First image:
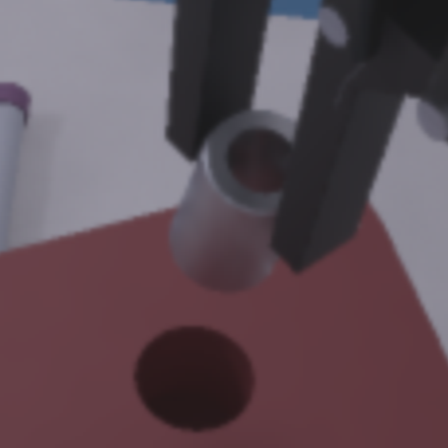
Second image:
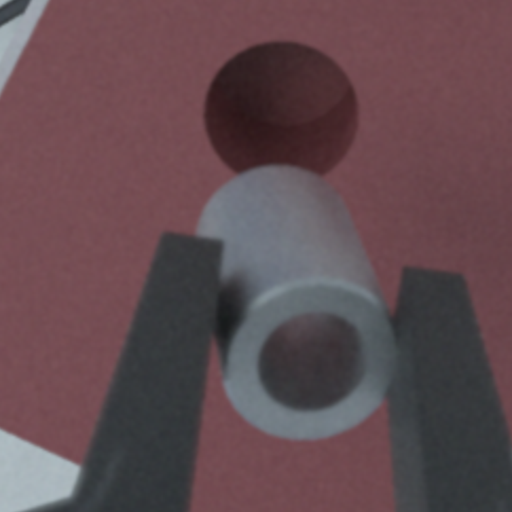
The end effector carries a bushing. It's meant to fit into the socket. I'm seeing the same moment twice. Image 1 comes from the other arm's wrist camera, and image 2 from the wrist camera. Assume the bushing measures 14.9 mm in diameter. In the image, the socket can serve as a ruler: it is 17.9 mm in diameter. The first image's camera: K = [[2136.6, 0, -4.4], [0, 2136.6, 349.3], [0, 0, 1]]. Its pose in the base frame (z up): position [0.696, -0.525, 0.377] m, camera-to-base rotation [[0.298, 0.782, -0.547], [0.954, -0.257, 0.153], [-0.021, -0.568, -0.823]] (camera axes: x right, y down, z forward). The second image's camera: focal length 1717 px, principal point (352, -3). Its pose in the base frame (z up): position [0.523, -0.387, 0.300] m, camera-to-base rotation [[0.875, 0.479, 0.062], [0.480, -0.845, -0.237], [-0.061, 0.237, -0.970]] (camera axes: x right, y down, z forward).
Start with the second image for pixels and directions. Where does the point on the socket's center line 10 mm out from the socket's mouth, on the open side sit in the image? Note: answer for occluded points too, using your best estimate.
(279, 146)

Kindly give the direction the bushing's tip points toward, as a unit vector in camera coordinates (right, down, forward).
[-0.18, -0.30, 0.94]

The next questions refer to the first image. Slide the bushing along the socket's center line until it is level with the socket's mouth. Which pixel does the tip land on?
(199, 374)

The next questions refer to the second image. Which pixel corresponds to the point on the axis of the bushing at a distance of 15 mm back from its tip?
(297, 312)

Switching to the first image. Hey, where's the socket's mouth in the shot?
(194, 378)

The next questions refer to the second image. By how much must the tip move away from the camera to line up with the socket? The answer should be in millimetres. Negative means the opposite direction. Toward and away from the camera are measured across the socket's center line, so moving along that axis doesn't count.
+1.0

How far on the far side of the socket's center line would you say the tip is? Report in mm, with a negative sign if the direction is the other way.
-1.0

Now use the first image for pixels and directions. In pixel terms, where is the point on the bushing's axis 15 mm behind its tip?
(247, 191)

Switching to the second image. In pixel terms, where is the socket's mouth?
(281, 115)

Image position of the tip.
(274, 238)

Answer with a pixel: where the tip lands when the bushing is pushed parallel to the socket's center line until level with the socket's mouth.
(282, 106)

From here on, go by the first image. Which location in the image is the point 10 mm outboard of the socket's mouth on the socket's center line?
(200, 344)

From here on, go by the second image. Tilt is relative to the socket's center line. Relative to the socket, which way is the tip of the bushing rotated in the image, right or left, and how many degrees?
Left, 9 degrees

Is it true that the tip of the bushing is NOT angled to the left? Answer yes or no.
no

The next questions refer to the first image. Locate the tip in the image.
(223, 241)

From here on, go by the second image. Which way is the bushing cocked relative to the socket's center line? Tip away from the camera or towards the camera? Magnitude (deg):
1° towards

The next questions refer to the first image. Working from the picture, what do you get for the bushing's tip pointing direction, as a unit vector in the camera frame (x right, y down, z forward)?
[-0.11, 0.38, 0.92]

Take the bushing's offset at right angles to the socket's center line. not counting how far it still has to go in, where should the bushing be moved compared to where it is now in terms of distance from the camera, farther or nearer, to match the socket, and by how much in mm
nearer, 0.7 mm

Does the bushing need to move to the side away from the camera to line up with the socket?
No

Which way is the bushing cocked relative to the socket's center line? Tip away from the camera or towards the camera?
Away

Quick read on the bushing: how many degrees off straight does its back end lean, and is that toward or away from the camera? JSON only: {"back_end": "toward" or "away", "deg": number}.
{"back_end": "toward", "deg": 6}
